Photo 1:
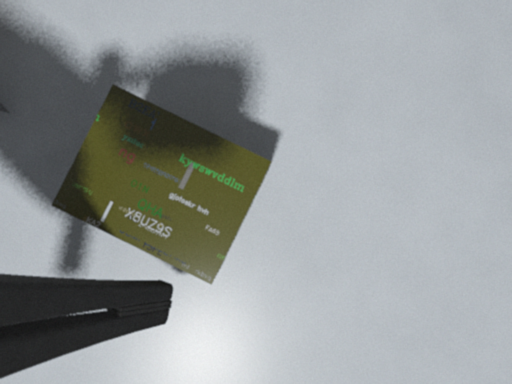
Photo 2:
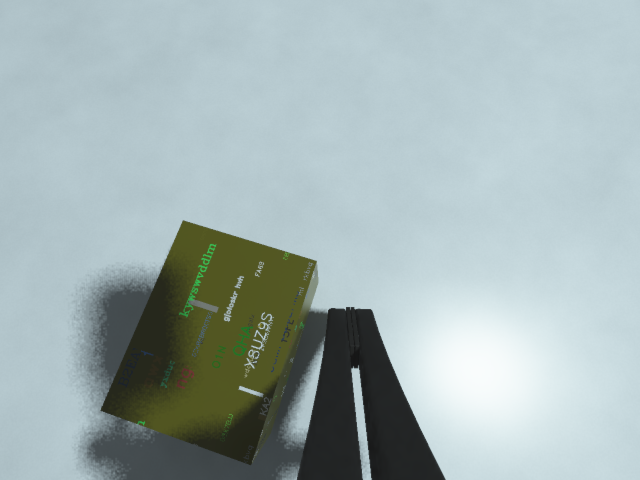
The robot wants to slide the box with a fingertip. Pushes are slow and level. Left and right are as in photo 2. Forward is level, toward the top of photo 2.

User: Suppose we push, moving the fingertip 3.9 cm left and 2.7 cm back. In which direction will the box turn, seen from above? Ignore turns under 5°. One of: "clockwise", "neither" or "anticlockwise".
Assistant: clockwise

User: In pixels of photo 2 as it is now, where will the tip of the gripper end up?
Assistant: [247, 389]

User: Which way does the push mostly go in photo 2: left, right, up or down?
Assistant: left

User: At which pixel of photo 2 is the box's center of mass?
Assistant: [229, 334]

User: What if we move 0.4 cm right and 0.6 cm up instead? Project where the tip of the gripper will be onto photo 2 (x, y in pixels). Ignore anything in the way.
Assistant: [360, 315]

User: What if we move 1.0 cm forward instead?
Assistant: [349, 291]

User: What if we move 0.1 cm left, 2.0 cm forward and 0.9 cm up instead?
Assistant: [347, 263]

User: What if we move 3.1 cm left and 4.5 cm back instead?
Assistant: [265, 441]

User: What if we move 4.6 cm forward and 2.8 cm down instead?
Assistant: [344, 227]

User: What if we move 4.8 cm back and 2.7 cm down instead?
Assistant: [348, 435]
